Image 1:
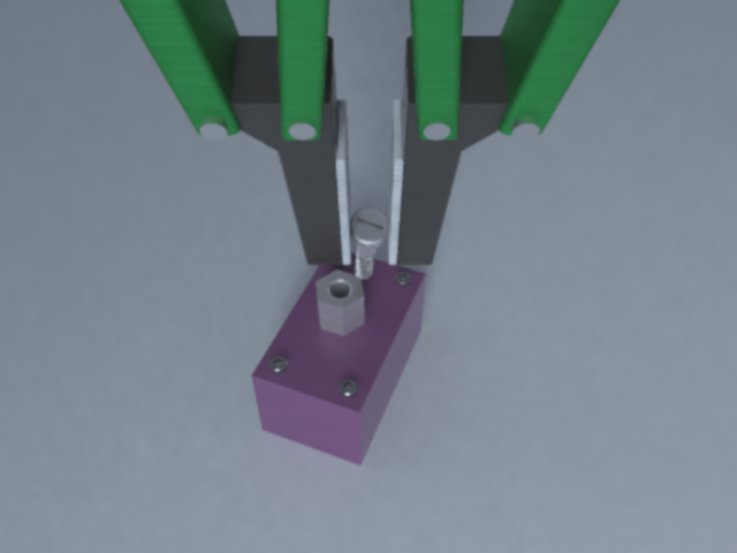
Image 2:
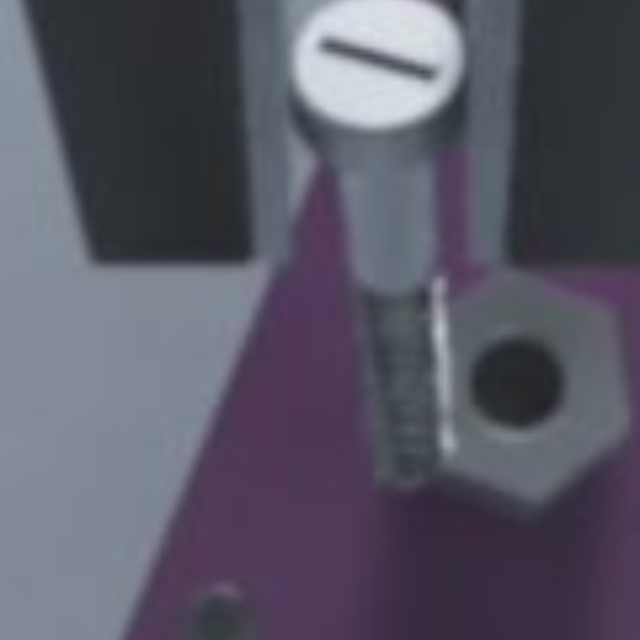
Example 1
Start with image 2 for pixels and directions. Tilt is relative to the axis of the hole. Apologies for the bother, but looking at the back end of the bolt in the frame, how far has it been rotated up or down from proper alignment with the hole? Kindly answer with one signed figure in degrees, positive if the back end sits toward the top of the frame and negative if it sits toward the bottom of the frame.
+26°
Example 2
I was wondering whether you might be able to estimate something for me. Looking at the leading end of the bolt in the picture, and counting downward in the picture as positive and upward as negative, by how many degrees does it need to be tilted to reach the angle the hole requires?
-26°
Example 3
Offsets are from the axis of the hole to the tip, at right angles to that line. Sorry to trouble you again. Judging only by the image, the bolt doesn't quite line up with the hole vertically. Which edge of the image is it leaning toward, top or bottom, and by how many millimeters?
Bottom, 5 mm
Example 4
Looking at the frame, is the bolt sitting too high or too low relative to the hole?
Too low
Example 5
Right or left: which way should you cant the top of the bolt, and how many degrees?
Right, 3 degrees
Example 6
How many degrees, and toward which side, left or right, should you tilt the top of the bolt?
3 degrees, right
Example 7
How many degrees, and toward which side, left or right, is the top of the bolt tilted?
3 degrees, left
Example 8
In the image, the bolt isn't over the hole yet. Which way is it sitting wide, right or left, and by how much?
Left, 7 mm
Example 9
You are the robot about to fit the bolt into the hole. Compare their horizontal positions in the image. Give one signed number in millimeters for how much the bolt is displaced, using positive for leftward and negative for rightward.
+7 mm
